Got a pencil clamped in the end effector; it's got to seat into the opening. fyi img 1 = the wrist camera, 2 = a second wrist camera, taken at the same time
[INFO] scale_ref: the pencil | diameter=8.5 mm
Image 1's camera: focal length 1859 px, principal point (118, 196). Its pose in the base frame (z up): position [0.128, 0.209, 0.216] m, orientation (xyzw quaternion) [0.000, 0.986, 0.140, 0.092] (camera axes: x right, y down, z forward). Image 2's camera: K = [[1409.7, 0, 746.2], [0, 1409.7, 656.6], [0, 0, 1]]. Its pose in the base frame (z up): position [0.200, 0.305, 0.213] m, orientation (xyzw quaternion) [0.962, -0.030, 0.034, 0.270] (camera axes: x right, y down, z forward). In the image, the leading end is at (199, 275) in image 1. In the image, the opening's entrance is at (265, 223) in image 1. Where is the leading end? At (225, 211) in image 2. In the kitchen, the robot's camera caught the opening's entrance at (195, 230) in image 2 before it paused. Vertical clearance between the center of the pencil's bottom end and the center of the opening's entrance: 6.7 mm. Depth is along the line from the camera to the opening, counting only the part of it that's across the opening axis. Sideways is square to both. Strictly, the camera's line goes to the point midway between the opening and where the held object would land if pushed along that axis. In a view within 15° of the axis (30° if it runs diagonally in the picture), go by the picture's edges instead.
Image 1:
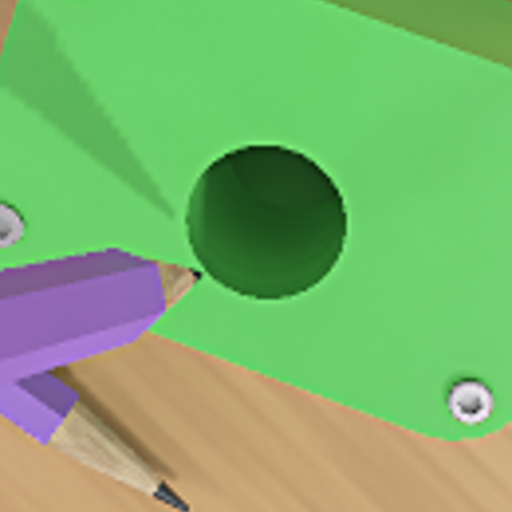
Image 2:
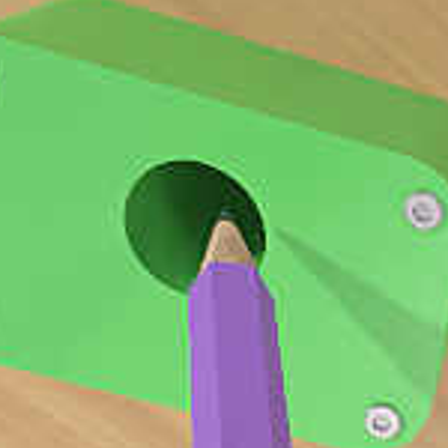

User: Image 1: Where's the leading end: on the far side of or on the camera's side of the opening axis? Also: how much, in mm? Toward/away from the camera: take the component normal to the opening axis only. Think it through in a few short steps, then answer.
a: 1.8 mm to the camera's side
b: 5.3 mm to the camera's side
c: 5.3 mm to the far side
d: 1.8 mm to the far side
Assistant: Image 1: leading end at (199, 275), opening at (265, 223)
Image 2: leading end at (225, 211), opening at (195, 230)
Let g be the gap along the axis, d the offset away from image 1's camera, and s the offset to the right in image 1
s ≈ -4.1 mm
In image 1 it looks 7.0 mm out along the axis: 0.31 g + 0.95 d + 0.03 s = 7.0
In image 2 it looks -3.8 mm out along the axis: 0.36 g - 0.8 d + 0.47 s = -3.8
Solving: g = 6.6 mm, d = 5.3 mm
Final answer: c
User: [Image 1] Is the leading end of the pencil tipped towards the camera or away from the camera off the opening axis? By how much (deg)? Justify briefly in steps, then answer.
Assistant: Leading end at (199, 275)
30 mm back along its center line: (77, 306)
If it were straight, that would be at (148, 389)
The difference has a component of 42.2 px towards the camera
At about 11.09 px/mm, that's 42.2 / 11.09 = 3.8 mm
Its tail end leans asin(3.8 / 30) = 7° that way, so its leading end points away from the camera
Final answer: Away, 7°
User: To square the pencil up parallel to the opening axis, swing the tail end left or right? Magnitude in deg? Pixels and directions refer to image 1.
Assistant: Right, 16°
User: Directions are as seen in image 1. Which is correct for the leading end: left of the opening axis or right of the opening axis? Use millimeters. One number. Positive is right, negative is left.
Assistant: -4.1
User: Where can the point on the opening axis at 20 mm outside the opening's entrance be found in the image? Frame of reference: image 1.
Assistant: (242, 286)
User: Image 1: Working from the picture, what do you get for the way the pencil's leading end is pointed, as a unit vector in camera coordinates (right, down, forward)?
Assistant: [0.38, -0.05, 0.92]
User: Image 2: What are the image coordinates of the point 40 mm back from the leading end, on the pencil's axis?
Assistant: (239, 400)
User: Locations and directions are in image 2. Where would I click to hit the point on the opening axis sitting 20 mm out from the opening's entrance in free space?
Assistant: (148, 279)
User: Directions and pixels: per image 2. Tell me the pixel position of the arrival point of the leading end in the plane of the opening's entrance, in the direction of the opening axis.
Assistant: (238, 197)
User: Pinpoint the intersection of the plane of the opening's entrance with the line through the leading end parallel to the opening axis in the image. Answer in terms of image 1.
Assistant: (208, 254)
